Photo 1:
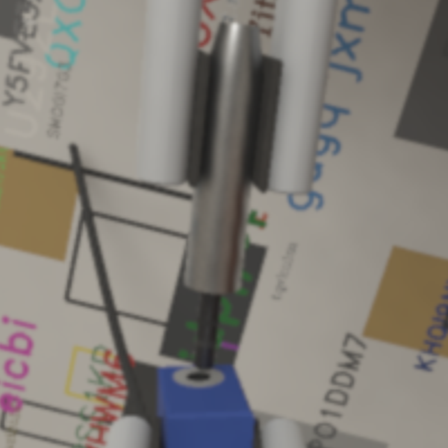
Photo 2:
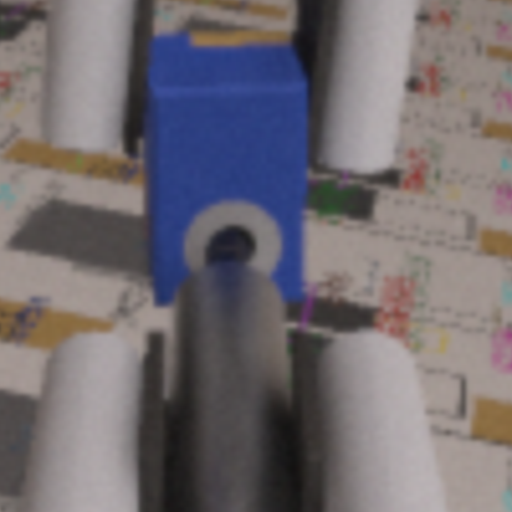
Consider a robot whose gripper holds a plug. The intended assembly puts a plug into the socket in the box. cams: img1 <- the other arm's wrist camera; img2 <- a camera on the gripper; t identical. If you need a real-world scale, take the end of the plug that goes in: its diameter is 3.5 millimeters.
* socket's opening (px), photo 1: [198, 376]
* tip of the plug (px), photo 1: [203, 367]
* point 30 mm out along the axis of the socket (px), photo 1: [200, 194]
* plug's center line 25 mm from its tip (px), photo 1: [219, 215]
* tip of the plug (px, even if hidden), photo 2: [226, 245]
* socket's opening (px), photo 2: [232, 246]
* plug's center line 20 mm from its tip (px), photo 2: [228, 346]
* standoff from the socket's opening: 2 mm
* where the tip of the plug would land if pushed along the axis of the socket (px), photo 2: [224, 237]
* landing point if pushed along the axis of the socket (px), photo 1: [203, 379]

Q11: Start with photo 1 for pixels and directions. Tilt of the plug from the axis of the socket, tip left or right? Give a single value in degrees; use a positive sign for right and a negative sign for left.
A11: -4.8

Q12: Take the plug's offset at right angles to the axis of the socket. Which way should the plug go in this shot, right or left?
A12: It should go left.

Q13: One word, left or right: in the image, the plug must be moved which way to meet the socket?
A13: left
